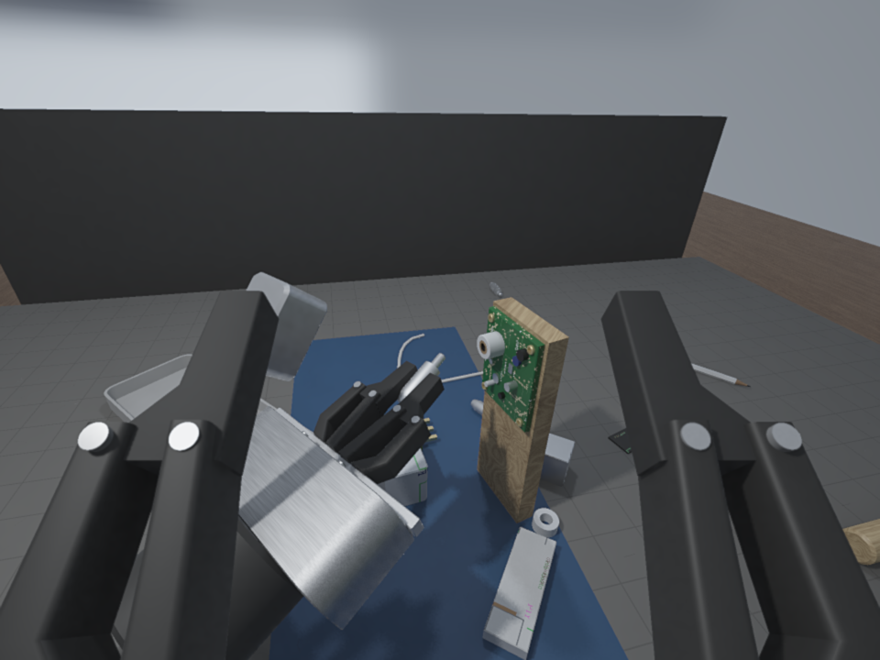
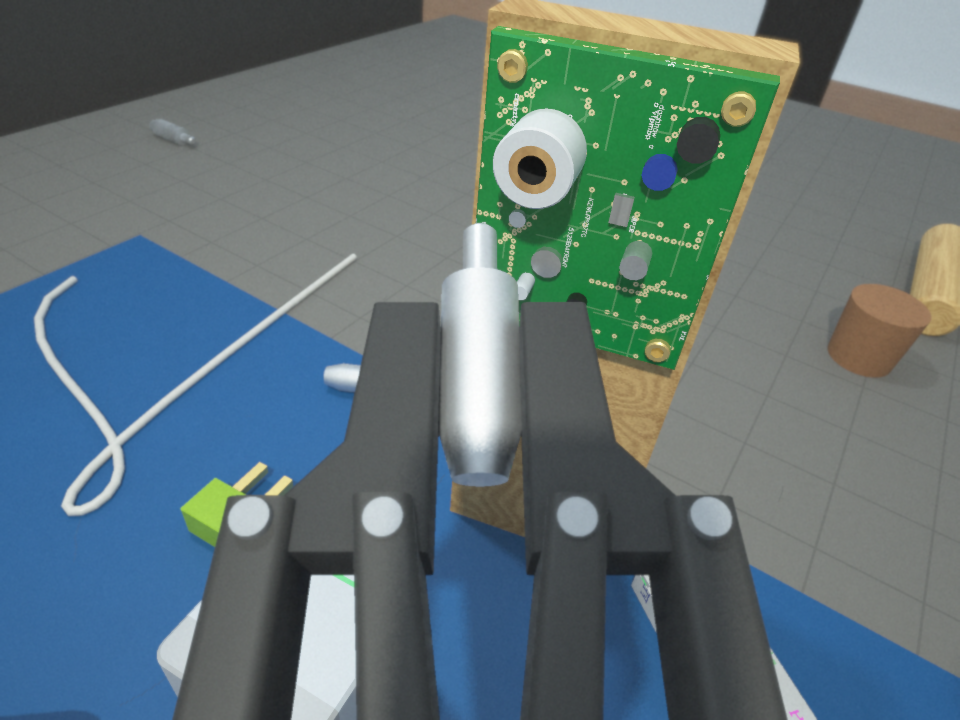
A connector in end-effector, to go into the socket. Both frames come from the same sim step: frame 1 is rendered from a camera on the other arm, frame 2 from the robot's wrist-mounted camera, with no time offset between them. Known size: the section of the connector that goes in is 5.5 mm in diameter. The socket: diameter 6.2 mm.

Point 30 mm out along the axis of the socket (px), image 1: (444, 357)
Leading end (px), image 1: (442, 355)
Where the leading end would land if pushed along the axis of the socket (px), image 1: (483, 344)
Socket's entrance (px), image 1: (483, 347)
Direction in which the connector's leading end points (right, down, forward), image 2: [0.00, -0.91, 0.41]
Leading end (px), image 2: (480, 230)
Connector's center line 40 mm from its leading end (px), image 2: (480, 469)
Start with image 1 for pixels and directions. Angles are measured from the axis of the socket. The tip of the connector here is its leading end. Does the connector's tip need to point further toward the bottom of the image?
Yes
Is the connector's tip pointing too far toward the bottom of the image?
No
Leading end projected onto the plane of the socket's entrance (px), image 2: (532, 160)
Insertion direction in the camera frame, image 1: [0.89, -0.21, 0.40]
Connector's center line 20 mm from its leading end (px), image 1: (423, 378)
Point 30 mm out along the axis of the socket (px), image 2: (481, 238)
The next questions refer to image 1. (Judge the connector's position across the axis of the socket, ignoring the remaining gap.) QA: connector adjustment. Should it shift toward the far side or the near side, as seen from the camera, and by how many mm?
Far side, 1.2 mm
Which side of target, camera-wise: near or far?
Near.
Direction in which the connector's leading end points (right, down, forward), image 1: [0.60, -0.70, 0.39]
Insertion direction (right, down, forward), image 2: [0.34, -0.59, 0.73]
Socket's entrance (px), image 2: (532, 170)
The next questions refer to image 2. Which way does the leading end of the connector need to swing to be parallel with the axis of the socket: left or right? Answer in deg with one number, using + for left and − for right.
-18
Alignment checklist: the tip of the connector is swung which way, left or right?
left
